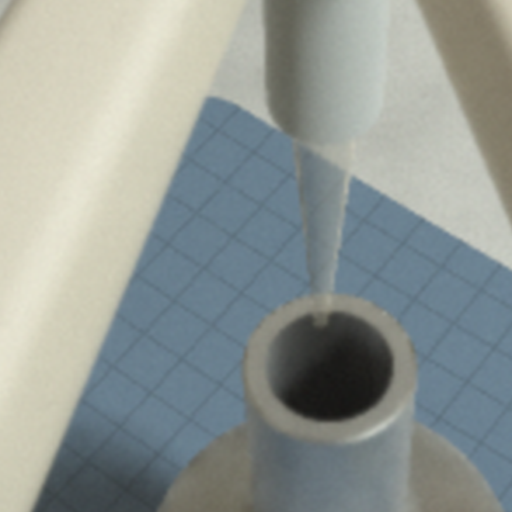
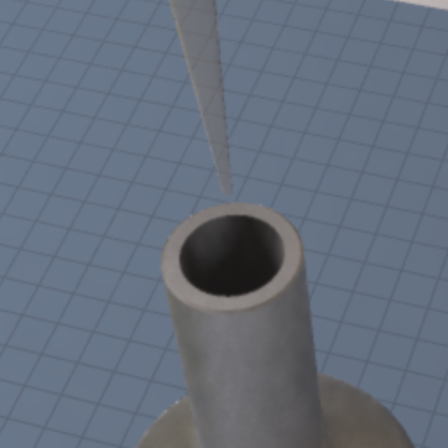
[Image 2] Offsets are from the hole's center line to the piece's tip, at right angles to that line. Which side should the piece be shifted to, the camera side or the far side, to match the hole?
The camera side, 0.7 mm.
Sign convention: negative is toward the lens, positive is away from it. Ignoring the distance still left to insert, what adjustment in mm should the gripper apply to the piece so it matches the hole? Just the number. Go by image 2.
-0.7
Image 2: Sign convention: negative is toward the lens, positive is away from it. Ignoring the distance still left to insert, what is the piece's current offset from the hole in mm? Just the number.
0.7
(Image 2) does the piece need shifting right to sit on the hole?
no
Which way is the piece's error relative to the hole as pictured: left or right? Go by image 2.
Right
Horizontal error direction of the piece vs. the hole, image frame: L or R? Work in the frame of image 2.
R
